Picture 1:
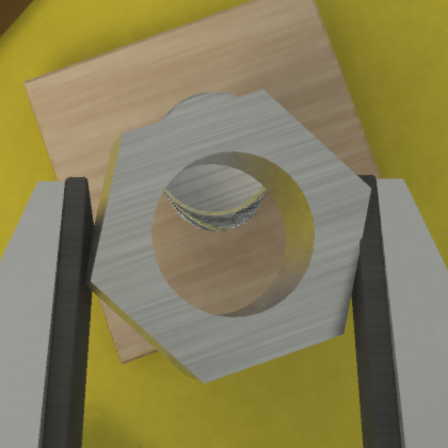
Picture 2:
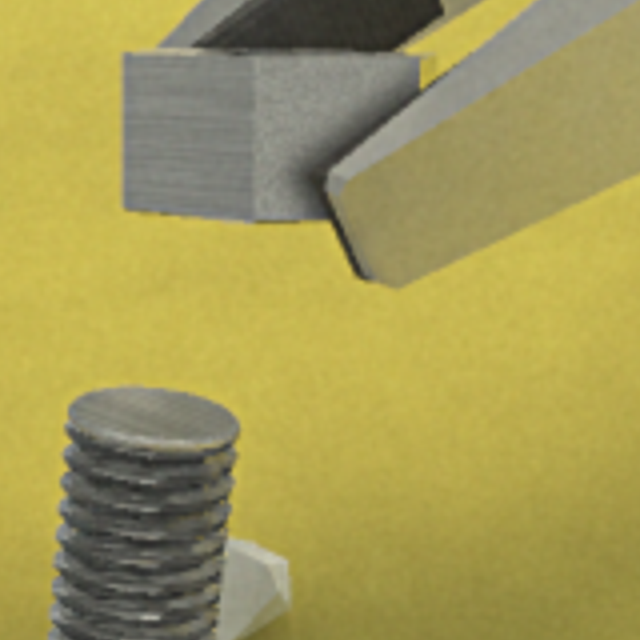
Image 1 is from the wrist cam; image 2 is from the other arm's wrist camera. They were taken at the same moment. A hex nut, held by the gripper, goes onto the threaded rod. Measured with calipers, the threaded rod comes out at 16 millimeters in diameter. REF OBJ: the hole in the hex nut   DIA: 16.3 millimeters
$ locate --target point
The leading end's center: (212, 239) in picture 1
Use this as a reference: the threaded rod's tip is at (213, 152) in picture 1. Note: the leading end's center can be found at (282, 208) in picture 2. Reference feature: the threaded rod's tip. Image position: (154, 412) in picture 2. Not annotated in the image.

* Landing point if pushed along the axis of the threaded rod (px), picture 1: (213, 243)
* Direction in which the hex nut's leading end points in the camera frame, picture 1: [-0.17, 0.11, 0.98]
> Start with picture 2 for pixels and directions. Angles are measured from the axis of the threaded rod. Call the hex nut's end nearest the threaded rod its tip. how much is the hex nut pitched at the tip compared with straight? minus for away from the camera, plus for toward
+8°
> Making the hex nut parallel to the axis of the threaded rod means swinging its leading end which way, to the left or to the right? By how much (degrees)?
Left, 6 degrees
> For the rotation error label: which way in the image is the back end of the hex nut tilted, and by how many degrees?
Left, 6°
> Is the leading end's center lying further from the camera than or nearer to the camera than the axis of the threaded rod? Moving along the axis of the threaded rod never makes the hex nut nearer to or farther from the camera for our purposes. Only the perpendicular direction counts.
Further
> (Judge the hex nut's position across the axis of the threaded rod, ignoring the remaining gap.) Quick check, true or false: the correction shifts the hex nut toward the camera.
True
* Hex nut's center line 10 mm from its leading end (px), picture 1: (227, 235)
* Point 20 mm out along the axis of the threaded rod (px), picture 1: (211, 136)
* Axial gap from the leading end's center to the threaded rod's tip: 18 mm
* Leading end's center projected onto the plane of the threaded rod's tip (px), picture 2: (259, 403)
